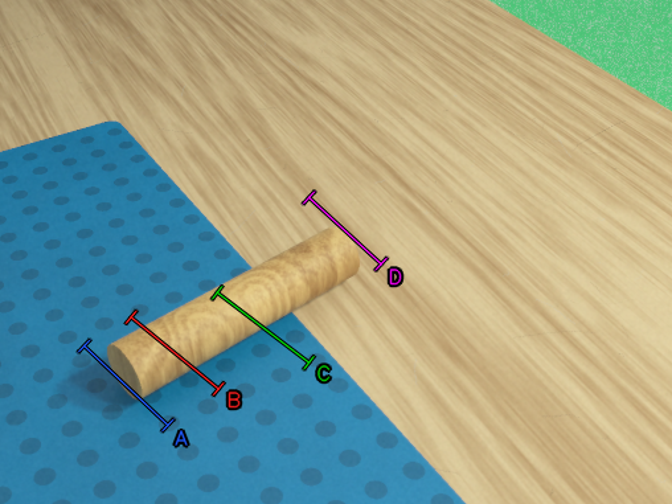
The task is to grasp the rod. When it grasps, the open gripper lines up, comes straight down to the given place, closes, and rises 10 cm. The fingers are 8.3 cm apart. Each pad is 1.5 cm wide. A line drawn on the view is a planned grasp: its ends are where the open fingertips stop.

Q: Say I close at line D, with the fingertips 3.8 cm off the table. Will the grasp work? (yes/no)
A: no
